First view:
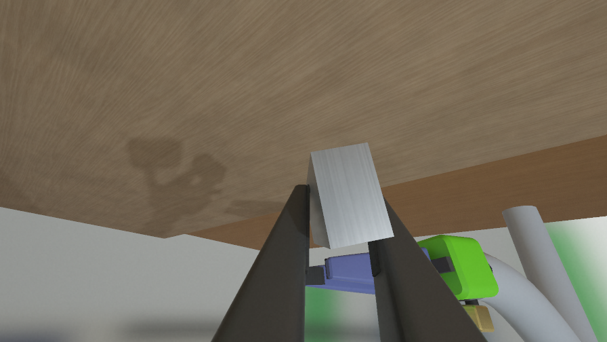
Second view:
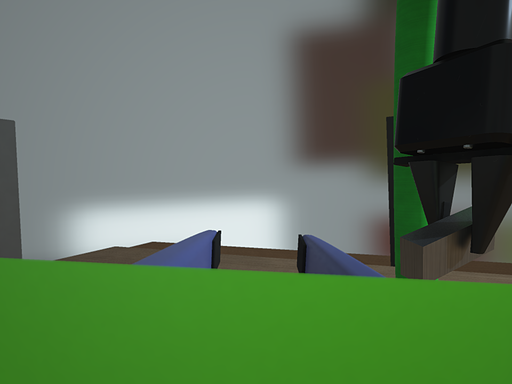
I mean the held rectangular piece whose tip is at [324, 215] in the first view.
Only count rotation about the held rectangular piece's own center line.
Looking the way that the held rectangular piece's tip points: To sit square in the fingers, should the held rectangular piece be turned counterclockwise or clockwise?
clockwise
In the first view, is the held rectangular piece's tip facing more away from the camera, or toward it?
away
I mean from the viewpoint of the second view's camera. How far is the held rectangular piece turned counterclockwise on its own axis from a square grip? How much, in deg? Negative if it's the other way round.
-13
